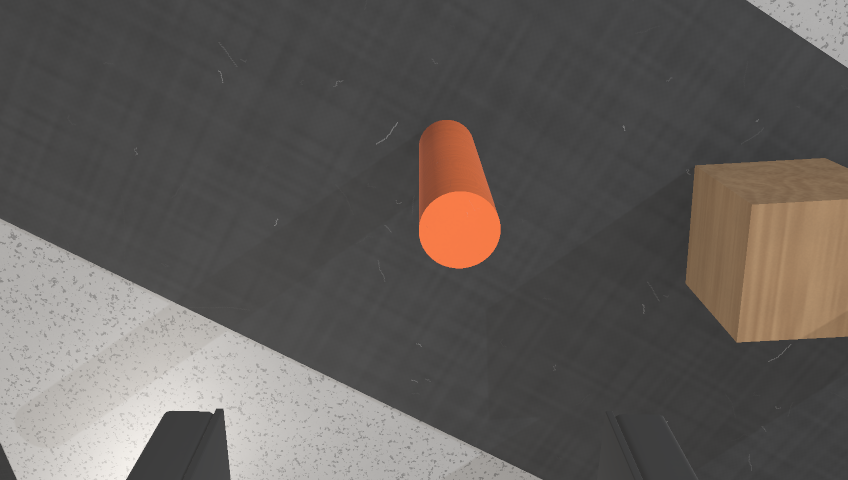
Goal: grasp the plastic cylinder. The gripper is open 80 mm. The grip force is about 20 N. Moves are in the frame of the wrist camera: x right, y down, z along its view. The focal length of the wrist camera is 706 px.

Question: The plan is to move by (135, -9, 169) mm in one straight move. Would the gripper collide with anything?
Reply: Yes.
